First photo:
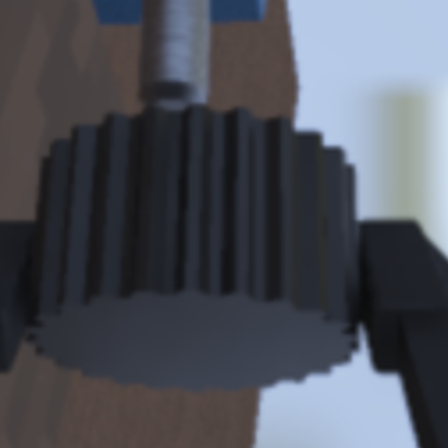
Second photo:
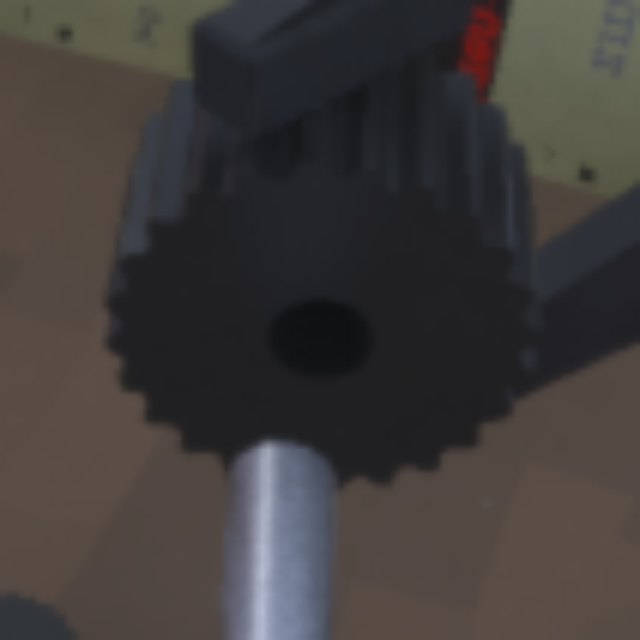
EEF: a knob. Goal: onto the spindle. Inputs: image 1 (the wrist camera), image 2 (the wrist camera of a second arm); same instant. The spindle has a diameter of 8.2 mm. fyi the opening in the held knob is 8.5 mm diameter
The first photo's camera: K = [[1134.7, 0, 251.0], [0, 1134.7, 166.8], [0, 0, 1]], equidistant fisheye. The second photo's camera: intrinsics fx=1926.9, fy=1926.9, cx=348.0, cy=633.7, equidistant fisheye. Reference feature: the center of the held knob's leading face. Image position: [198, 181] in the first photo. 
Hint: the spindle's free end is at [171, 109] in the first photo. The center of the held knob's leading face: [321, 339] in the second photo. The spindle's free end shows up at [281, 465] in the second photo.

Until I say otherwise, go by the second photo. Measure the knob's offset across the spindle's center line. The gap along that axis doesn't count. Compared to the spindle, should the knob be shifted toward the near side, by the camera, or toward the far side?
Toward the far side, 3.5 mm.
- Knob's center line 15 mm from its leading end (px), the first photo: [194, 309]
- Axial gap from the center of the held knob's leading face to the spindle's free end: 10.6 mm

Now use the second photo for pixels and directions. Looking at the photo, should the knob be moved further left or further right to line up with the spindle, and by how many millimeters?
Further left, 2.9 mm

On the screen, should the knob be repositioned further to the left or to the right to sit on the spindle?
It should be repositioned further to the left.
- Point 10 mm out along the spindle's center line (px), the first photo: [169, 187]
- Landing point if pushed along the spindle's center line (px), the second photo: [319, 434]
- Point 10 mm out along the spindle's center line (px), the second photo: [284, 376]
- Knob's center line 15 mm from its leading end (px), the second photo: [328, 223]

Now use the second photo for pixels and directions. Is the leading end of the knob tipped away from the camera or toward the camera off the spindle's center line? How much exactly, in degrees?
Toward, 0.8 deg
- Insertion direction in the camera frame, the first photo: [-0.01, -0.91, 0.42]
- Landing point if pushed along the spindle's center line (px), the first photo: [199, 96]
